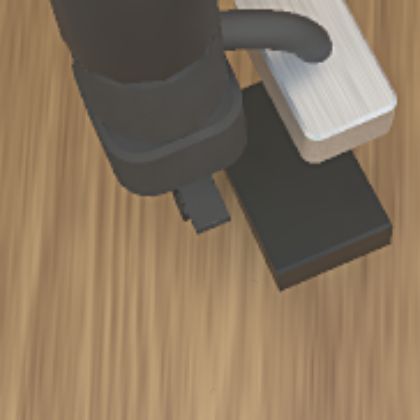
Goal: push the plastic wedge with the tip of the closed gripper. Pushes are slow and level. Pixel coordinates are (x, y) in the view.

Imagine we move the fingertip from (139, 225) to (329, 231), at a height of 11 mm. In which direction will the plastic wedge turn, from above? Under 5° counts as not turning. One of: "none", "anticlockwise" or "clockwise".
anticlockwise
